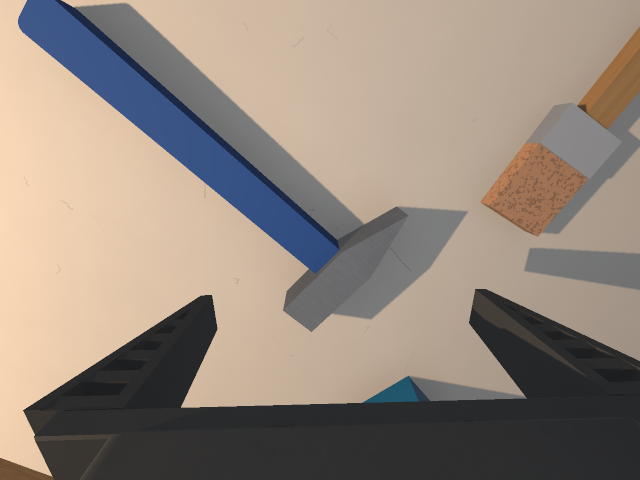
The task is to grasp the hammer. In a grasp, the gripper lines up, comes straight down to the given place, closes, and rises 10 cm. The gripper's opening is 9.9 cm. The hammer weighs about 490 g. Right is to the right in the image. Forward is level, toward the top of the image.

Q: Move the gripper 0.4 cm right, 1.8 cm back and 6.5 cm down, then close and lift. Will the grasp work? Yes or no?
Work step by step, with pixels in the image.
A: Open fingertips: (260, 277) and (417, 273)
Their height above the table: 3.3 cm
Way in: clear.
Between the pads: nothing. They close 0.6 cm short of it.
Answer: No

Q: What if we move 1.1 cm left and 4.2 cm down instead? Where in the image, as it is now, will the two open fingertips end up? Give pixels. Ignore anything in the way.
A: (220, 266) and (408, 262)

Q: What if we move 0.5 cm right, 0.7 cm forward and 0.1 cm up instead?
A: (225, 297) and (490, 291)

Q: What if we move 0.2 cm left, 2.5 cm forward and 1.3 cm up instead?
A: (183, 266) and (503, 259)

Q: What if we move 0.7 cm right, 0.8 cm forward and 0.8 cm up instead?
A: (225, 305) and (508, 299)
